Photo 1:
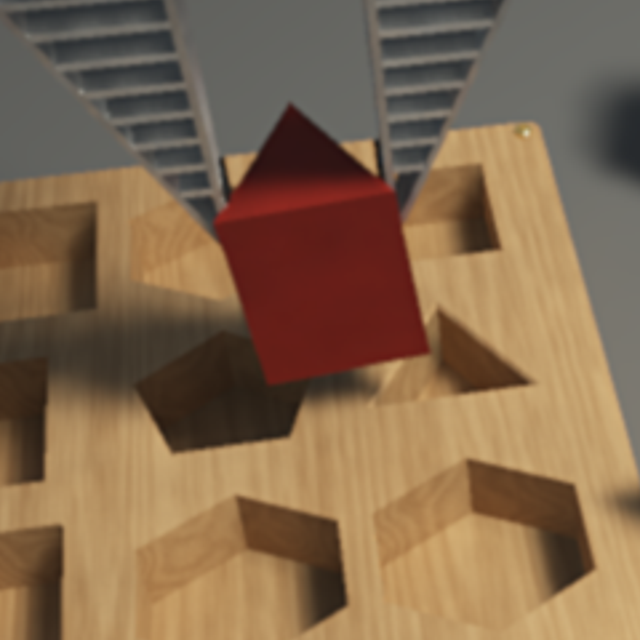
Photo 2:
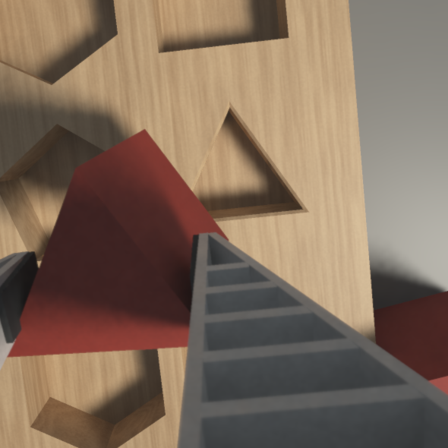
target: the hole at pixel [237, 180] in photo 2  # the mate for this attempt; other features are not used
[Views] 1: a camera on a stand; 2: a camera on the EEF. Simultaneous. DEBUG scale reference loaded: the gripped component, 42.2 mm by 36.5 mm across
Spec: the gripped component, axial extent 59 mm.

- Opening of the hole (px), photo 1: (447, 362)
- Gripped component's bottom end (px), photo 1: (344, 334)
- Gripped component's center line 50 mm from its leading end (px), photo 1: (306, 198)
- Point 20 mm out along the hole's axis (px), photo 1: (441, 306)
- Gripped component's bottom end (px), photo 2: (156, 207)
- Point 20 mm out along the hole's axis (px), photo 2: (239, 186)
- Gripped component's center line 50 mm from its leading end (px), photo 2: (111, 274)
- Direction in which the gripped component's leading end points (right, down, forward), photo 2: [0.09, -0.23, 0.97]
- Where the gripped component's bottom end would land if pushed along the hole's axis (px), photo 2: (163, 200)
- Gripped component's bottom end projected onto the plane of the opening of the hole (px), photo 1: (353, 386)
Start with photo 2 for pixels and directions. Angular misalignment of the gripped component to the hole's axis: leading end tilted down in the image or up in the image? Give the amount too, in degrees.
Up, 8°
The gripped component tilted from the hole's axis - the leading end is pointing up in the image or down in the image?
Up
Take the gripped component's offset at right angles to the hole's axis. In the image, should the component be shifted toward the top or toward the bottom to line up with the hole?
Toward the top
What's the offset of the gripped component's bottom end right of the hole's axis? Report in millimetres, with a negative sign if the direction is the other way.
-25.4
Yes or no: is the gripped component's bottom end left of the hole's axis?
Yes
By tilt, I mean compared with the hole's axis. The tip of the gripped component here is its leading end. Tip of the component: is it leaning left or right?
Right.
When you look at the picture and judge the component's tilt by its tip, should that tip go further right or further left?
The tip should go further left.
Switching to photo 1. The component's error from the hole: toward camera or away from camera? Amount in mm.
Toward camera, 4.8 mm.
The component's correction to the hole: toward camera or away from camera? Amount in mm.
Away from camera, 4.8 mm.
